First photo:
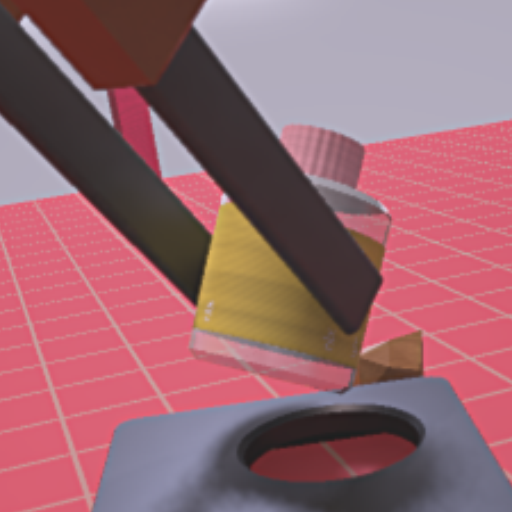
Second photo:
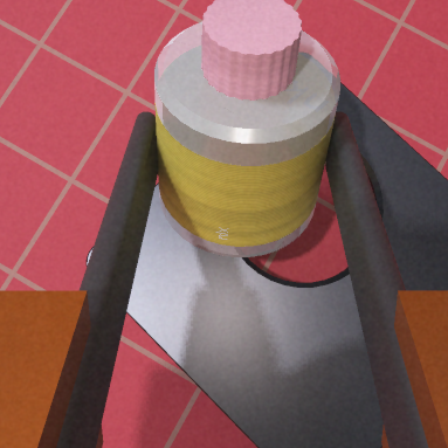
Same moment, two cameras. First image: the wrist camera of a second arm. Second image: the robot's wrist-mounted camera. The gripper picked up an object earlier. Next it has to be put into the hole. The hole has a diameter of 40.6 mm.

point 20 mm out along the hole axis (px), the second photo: [312, 194]
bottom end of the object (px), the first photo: [268, 376]
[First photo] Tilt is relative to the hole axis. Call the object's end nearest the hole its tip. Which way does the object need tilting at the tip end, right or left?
Right
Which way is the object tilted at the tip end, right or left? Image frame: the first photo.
Left
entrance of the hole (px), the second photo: [303, 205]
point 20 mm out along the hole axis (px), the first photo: [320, 356]
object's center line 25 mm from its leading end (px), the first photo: [293, 271]
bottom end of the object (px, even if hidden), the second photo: [237, 196]
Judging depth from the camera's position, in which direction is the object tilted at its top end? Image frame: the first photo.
Away from the camera's position
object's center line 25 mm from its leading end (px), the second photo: [243, 128]
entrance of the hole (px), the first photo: [330, 439]
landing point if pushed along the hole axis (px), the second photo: [236, 203]
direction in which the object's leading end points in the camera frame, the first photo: [-0.24, 0.97, 0.09]
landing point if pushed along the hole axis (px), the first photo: [276, 425]
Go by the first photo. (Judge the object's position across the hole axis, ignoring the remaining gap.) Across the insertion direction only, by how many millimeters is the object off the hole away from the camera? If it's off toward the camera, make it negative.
+13.1 mm
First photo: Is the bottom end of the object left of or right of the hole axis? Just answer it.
left
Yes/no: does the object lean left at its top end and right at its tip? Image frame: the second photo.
no
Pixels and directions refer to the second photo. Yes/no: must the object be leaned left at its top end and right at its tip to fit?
yes
